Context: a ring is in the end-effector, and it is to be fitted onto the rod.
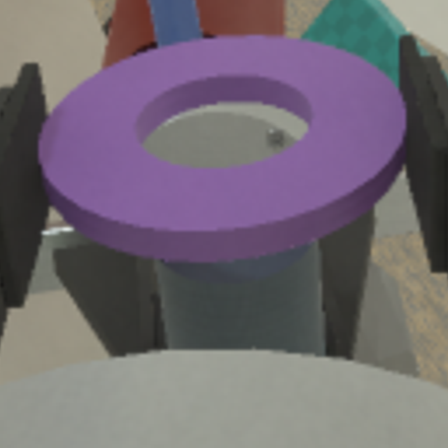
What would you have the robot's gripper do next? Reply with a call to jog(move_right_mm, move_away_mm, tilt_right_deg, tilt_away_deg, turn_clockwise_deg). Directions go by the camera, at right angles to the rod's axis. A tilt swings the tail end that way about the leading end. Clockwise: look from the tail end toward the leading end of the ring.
jog(0.0, 0.0, 0, 0, 0)
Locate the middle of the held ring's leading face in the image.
(227, 147)
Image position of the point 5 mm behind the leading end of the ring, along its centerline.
(224, 118)
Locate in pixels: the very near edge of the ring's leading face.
(238, 260)
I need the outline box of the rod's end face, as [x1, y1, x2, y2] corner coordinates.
[152, 181, 317, 283]
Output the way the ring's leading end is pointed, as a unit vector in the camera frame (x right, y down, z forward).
[0.05, 0.90, 0.44]
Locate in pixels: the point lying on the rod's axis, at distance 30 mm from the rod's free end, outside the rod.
(218, 59)
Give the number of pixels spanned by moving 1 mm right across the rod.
6.4
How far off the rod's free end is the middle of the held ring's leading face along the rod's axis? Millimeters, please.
15 mm
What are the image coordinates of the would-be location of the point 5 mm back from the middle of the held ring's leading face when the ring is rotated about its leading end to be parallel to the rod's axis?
(224, 118)
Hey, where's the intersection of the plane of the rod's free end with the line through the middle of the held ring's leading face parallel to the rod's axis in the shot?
(235, 228)
